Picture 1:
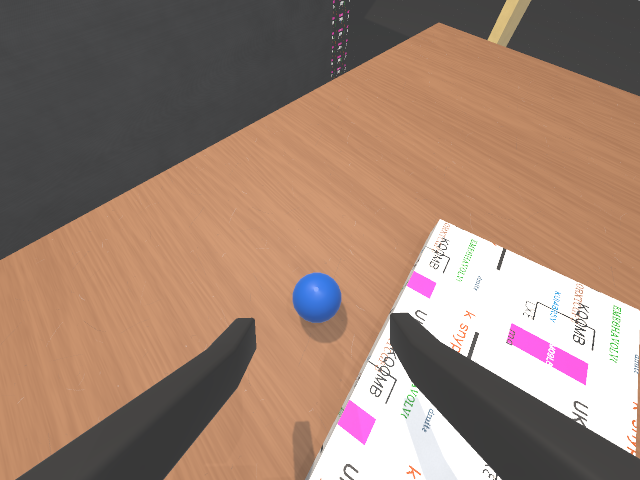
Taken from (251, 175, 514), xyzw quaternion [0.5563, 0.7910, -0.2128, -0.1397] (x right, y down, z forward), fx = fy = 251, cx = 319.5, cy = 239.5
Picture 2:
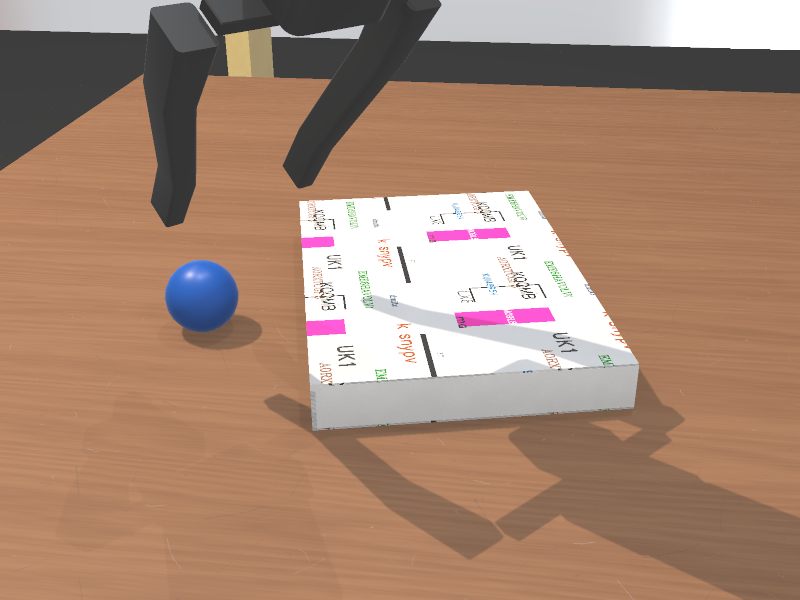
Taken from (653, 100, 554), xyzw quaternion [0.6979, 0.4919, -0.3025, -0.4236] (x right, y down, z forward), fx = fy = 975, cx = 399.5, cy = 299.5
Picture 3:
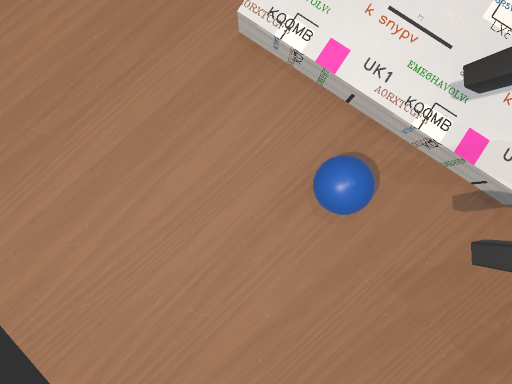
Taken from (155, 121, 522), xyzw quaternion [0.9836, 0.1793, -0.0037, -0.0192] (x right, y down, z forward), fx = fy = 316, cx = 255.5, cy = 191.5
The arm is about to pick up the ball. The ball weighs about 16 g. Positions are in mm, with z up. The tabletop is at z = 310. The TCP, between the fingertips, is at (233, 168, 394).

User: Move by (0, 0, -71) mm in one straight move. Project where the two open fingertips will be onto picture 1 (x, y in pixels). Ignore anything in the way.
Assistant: (279, 350) and (366, 348)

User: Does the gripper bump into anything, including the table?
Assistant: Yes.
